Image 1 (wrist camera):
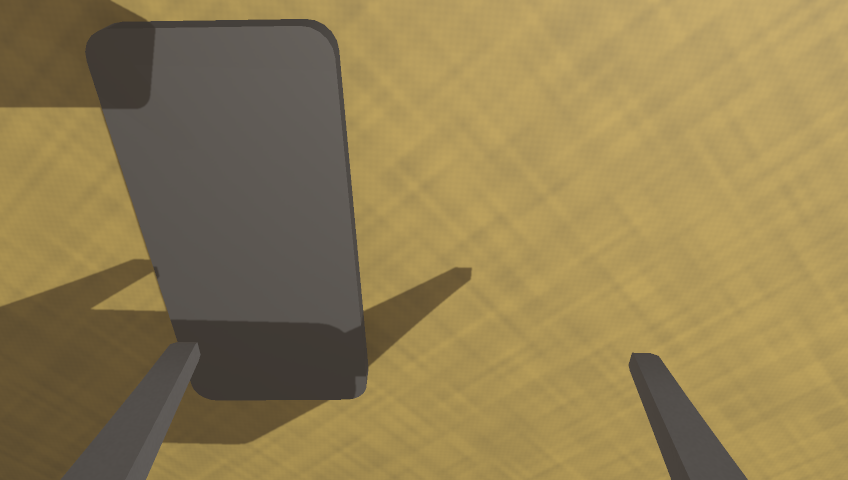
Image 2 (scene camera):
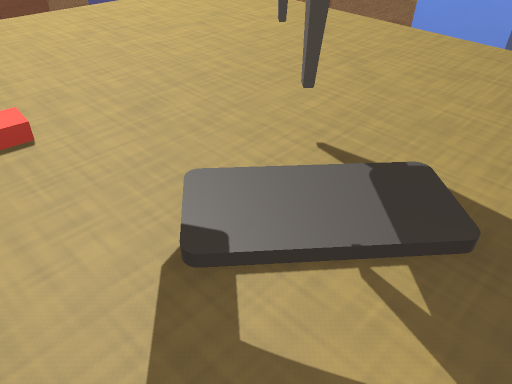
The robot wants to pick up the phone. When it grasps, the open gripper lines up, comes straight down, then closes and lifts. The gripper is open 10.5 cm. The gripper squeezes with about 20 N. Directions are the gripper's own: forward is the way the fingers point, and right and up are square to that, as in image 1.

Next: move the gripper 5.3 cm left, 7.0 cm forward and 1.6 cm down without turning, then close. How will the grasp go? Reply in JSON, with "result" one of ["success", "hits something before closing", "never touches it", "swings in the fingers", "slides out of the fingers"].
{"result": "success"}

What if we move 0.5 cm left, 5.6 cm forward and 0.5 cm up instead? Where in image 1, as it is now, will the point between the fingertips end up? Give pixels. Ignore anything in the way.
(404, 219)

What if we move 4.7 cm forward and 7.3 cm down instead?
(413, 408)

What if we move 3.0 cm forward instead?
(417, 280)

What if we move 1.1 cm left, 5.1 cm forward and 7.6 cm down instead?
(386, 405)

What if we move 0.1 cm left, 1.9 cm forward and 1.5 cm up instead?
(414, 257)

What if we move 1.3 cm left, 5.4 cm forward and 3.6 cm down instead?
(379, 320)
